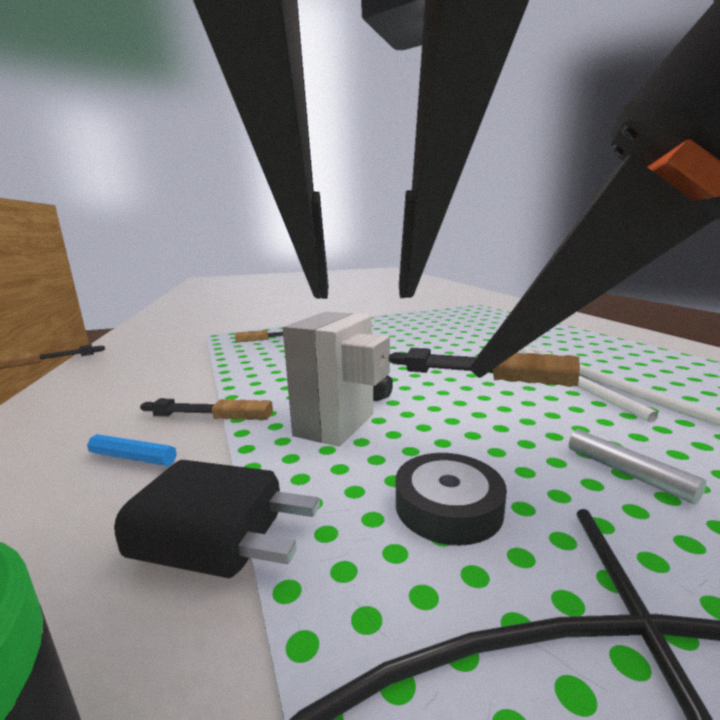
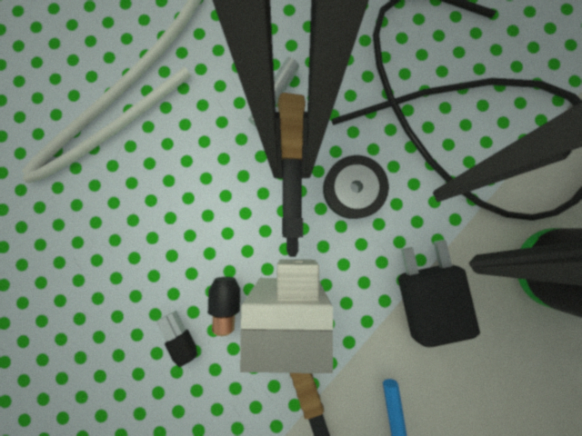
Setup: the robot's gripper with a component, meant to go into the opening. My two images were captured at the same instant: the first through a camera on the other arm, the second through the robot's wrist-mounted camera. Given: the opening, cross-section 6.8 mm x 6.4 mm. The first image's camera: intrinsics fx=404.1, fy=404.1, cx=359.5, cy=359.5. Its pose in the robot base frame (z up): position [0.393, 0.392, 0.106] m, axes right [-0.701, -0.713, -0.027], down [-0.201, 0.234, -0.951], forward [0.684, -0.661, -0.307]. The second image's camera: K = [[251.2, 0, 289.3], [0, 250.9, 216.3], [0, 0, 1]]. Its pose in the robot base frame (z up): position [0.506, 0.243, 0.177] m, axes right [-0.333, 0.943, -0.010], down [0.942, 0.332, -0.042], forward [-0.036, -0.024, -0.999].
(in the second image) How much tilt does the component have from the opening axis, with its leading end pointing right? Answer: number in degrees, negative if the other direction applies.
1
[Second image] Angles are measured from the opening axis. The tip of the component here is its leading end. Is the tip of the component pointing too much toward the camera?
No
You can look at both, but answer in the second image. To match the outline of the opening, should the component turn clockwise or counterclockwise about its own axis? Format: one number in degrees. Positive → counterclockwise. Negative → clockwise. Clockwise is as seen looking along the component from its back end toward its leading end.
-16
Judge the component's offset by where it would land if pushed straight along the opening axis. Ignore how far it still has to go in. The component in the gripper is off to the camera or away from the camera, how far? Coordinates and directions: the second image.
To the camera, 1 mm.
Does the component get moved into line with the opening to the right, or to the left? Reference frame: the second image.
right
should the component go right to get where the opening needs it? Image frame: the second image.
yes
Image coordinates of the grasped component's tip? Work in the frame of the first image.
(389,357)
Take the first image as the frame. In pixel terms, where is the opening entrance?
(382,360)
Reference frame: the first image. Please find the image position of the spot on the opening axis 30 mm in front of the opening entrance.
(441,368)
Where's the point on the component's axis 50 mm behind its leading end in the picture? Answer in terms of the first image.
(494,365)
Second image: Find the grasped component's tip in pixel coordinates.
(292,256)
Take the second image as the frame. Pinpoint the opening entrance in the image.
(297,261)
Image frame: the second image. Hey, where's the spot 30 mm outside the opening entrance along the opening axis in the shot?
(298,204)
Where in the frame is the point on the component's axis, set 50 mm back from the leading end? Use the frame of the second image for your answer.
(291,160)
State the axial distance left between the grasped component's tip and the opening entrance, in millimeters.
3 mm
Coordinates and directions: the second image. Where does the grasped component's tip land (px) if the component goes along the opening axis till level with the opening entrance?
(292,262)
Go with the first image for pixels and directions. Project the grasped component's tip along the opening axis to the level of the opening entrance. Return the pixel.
(384,357)
